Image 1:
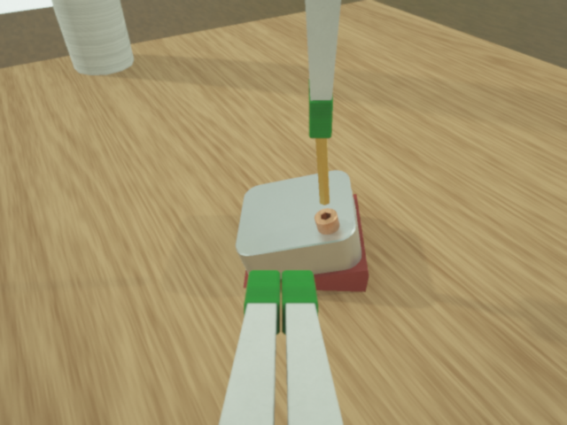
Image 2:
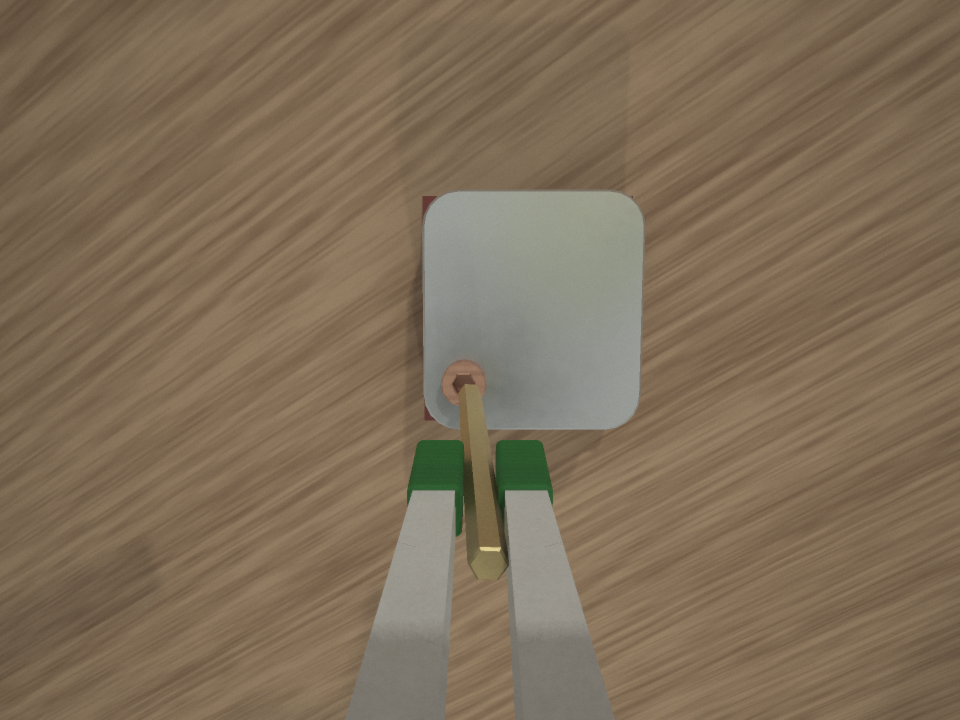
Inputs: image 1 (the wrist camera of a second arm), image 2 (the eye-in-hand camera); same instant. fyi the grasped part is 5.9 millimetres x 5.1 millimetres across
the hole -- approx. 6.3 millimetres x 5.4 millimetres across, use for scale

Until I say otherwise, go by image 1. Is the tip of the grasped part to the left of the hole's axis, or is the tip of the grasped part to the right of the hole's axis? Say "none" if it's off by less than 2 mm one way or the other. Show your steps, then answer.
Tip at (324,202), hole at (325,215)
Gap along the axis ≈ 7.4 mm
Pushed straight in, it lands at (327,212)
Its miss has a component of 2.7 px to the right
Scale that way ≈ 1.92 px/mm
Offset = 2.7 / 1.92 = 1.4 mm
=> none

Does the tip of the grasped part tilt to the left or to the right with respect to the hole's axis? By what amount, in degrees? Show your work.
Tip at (324,202)
30 mm back along its center line: (321,151)
If it were straight, that would be at (312,154)
The difference has a component of 10.4 px to the right
At about 2.16 px/mm, that's 10.4 / 2.16 = 4.8 mm
Its tail end leans asin(4.8 / 30) = 9° that way, so its tip points to the left
=> left, 9°

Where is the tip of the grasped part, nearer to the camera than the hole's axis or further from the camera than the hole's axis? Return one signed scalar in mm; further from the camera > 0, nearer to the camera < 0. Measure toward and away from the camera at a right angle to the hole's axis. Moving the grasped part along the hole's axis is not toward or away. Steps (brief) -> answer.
Tip at (324,202), hole at (325,215)
Gap along the axis ≈ 7.4 mm
Pushed straight in, it lands at (327,212)
Its miss has a component of 2.0 px further from the camera
Scale that way ≈ 1.26 px/mm
Offset = 2.0 / 1.26 = 1.6 mm
=> 1.6

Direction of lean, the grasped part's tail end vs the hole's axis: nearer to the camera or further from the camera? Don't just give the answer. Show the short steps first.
If it were straight, the grasped part would be seen about 51° from end-on
It's seen about 53° from end-on
Its tail end leans 53 - 51 = 2° further from the camera, so its tip points nearer to the camera
=> further
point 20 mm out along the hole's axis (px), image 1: (317,186)
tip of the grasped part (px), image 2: (469,393)
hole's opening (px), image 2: (463,384)
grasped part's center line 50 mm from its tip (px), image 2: (479,479)
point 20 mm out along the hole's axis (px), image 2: (461,396)
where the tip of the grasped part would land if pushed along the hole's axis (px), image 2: (470,389)

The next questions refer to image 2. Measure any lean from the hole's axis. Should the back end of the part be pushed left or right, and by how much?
Left, 3°

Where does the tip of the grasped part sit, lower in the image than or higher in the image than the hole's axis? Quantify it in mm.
lower, 1.2 mm

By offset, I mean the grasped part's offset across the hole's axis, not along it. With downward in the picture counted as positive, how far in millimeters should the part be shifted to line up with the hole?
-1.2 mm
